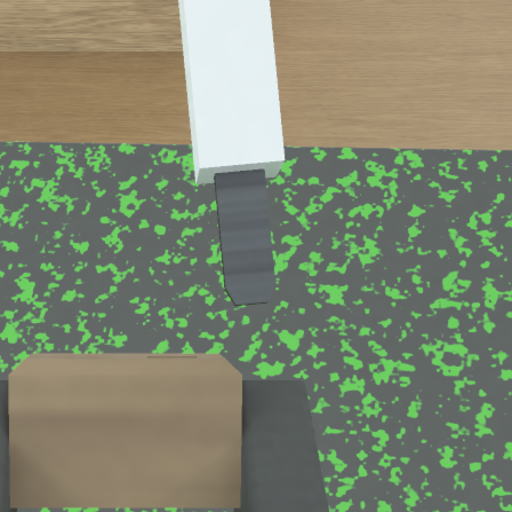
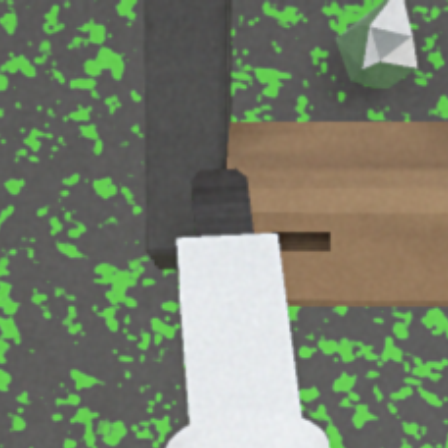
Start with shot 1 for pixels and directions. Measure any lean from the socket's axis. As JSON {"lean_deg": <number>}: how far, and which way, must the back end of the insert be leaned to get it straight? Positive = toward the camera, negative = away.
{"lean_deg": 9}
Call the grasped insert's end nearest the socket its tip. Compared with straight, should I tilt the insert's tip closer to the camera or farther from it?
Farther from the camera.
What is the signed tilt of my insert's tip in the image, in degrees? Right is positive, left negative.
6°
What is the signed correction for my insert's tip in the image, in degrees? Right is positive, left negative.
-6°
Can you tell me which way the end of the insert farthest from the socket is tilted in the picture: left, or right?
Left
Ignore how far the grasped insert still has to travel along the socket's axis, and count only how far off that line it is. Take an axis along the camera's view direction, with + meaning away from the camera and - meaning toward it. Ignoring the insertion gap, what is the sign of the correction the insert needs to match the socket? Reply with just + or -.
+
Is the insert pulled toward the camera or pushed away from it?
pulled
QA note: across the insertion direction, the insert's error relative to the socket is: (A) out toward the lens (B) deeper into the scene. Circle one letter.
A
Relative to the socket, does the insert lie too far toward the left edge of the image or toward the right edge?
It lies too far toward the right edge.
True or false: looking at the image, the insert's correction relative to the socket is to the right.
False
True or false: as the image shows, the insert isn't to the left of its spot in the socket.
True
